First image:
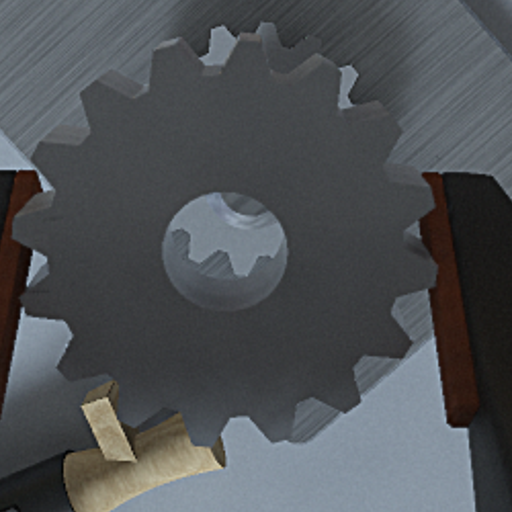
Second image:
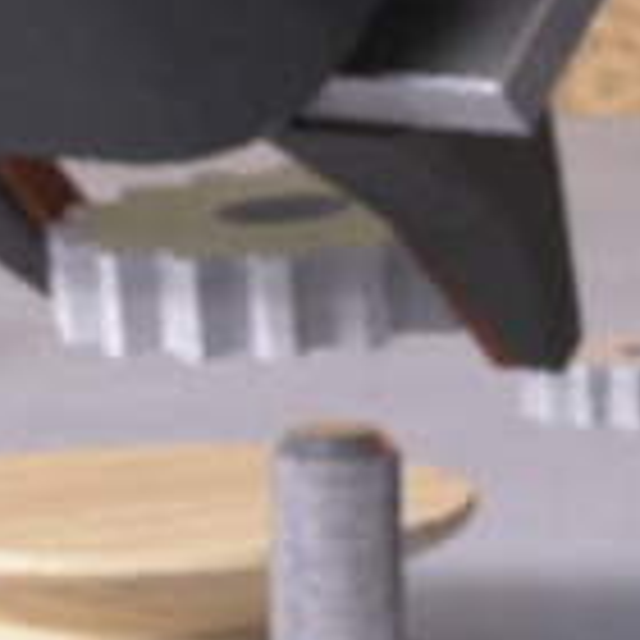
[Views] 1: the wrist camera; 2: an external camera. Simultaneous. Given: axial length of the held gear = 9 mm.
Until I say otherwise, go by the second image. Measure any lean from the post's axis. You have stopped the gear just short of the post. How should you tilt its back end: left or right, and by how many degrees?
Right, 3°

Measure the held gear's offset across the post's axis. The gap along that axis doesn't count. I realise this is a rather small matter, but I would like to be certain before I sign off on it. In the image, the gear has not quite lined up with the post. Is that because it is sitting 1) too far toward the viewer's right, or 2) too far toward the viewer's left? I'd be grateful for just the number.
2

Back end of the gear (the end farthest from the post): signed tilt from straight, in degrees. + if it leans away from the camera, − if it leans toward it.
-5°

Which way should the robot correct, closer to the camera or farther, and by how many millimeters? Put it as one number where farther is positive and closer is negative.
+1 mm

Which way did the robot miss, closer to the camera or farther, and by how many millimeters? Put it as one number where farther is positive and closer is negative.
-1 mm

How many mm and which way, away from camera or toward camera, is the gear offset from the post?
1 mm toward the camera.
